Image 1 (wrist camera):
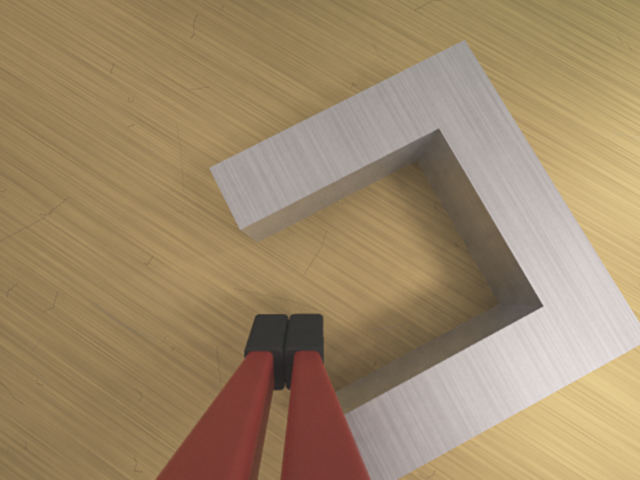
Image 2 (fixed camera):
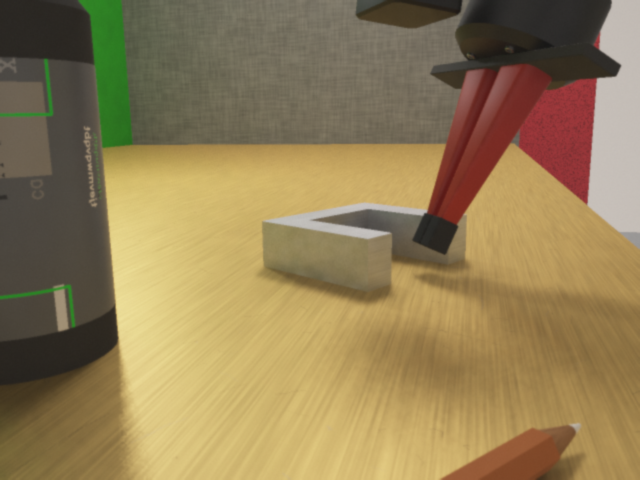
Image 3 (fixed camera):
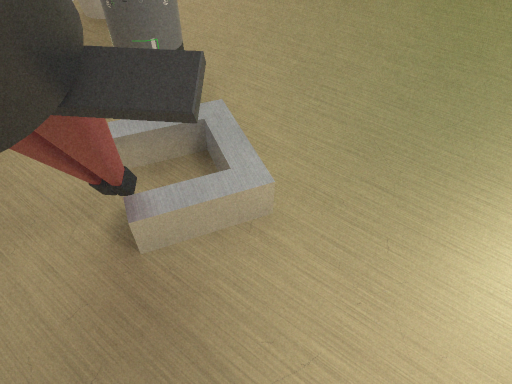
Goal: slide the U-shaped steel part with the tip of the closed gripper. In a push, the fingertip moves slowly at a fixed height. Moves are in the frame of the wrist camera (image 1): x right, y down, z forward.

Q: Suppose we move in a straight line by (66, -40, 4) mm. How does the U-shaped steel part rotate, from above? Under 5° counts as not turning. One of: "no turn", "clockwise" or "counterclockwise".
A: no turn

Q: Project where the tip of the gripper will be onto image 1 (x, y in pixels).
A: (521, 191)

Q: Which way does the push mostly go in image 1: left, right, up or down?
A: right

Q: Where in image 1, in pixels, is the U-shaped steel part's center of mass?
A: (433, 243)

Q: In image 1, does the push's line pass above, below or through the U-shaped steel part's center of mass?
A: Through it
